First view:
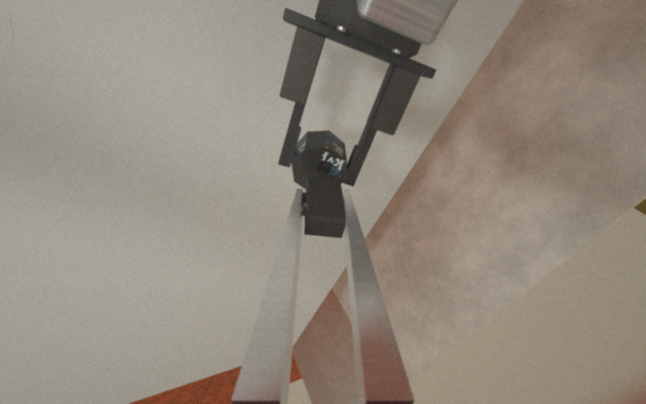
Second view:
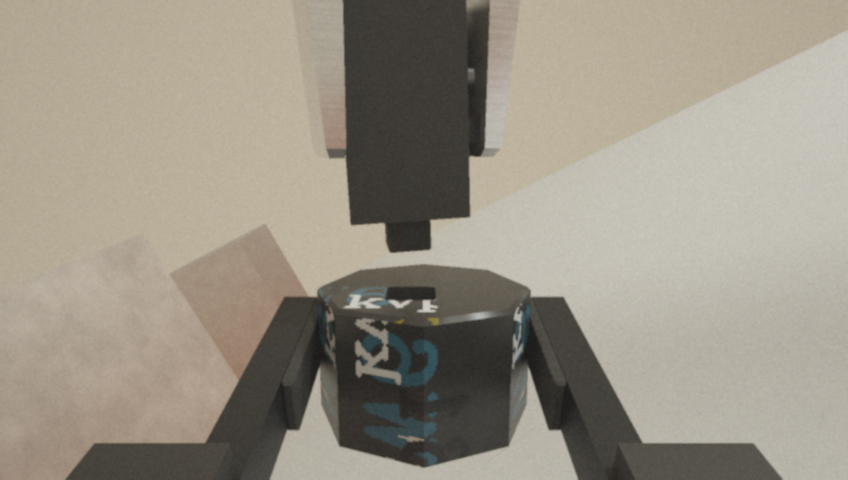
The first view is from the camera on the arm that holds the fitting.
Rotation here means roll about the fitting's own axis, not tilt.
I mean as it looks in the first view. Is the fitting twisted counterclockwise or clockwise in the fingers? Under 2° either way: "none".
Clockwise
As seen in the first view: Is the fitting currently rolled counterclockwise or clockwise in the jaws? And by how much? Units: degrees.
Clockwise, 10.4°
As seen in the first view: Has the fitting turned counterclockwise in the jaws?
No
